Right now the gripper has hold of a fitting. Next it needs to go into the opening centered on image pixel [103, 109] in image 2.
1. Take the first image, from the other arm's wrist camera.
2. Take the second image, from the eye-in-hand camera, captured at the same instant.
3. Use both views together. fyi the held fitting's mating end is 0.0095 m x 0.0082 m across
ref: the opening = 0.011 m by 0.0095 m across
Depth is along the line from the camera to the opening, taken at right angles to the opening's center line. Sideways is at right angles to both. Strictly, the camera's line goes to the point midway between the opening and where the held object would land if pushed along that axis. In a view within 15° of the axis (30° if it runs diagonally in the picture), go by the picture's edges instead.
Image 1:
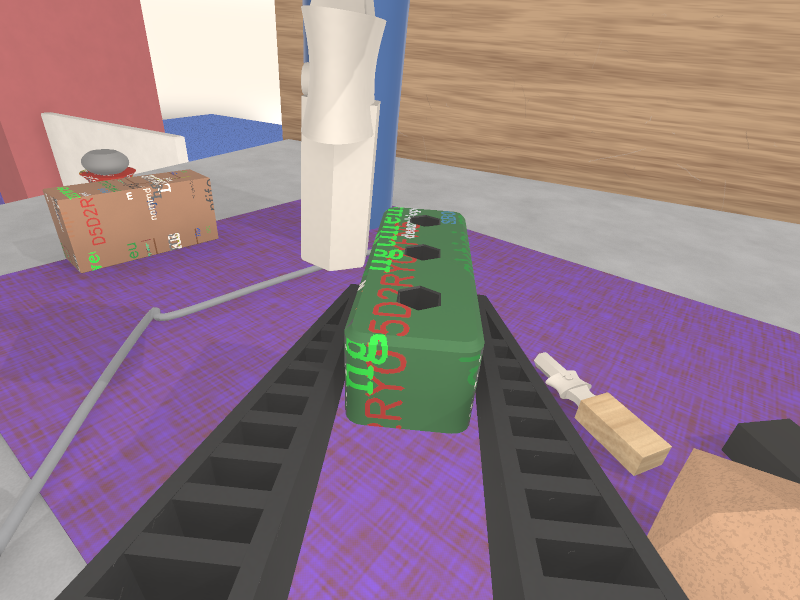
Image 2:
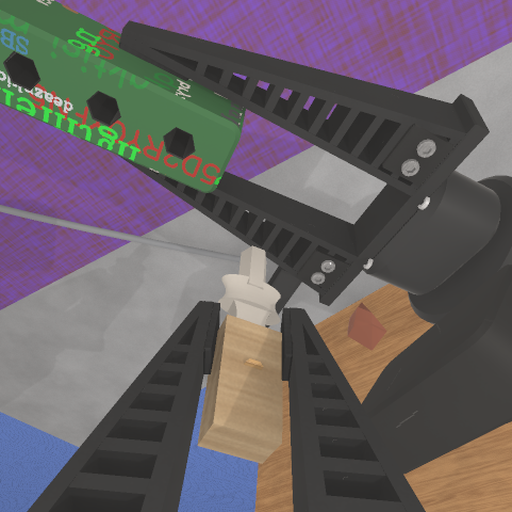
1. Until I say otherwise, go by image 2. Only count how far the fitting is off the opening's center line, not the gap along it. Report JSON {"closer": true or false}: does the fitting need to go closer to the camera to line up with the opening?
{"closer": true}

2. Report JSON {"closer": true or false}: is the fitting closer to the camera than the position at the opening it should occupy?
{"closer": false}

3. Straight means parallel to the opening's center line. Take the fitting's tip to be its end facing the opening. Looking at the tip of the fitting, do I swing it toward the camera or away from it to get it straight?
Toward

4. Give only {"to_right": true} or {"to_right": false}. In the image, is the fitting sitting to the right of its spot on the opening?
{"to_right": true}

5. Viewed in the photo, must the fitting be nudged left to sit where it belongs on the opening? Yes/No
Yes

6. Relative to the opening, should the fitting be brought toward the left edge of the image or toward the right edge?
It should be brought toward the left edge.
